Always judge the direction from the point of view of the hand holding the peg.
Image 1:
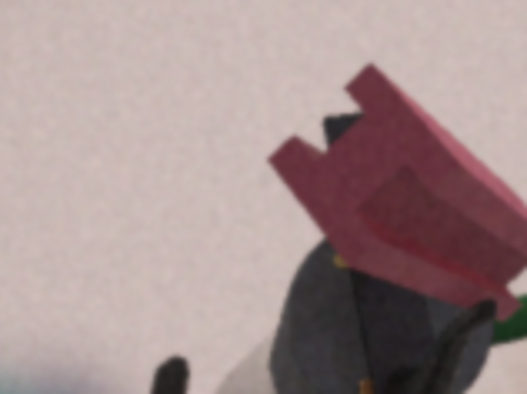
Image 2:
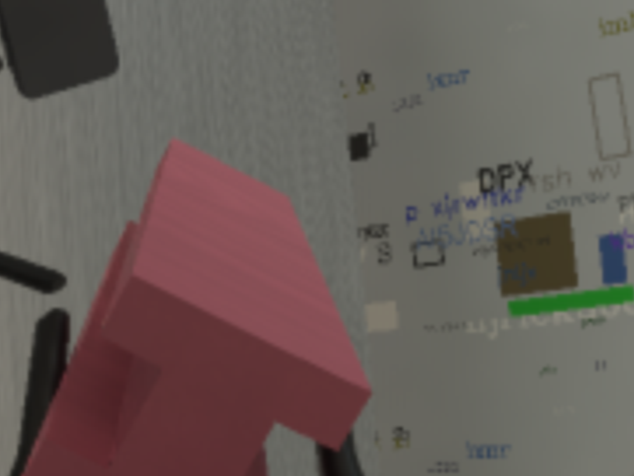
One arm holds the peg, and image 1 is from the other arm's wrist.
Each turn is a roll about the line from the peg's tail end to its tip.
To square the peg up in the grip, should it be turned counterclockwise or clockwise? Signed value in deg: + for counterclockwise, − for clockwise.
27
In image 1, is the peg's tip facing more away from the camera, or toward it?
toward
